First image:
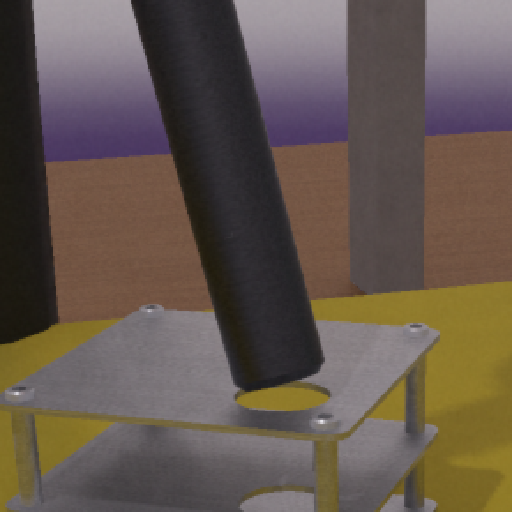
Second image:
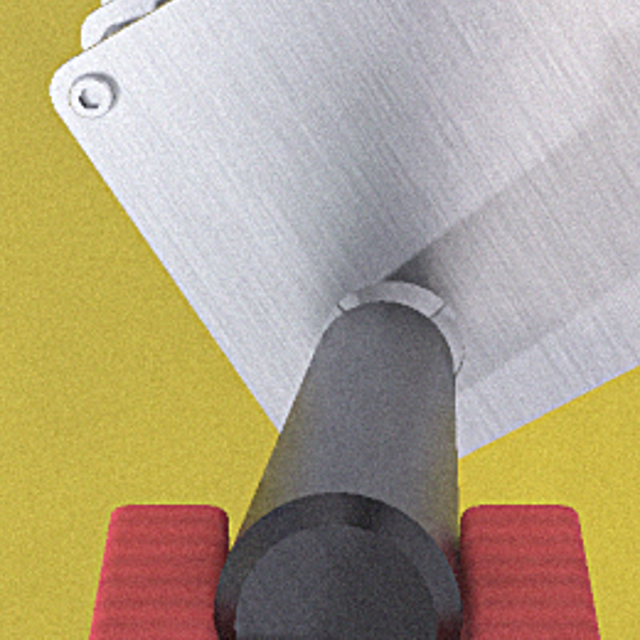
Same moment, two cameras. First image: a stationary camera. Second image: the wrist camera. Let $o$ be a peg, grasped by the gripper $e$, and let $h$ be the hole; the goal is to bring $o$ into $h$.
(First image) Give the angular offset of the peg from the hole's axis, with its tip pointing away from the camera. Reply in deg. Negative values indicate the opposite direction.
-13.1
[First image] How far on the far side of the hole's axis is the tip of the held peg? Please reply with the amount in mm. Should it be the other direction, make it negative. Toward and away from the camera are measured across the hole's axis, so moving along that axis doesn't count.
-2
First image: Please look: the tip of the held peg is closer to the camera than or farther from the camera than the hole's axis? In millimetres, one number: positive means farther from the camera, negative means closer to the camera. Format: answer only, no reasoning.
-2
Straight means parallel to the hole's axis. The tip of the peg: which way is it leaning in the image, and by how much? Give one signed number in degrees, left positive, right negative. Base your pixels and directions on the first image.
-13.0°
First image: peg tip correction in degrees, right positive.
-13.0
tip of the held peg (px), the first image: (281, 381)
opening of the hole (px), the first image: (282, 395)
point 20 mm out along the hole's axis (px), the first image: (279, 302)
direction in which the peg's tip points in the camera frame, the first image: [0.25, 0.94, 0.22]
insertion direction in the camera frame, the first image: [0.02, 0.90, 0.44]
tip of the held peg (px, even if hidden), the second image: (383, 369)
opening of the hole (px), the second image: (392, 347)
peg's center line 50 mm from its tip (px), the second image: (367, 457)
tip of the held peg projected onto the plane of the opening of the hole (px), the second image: (383, 356)
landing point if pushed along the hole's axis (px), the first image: (282, 398)
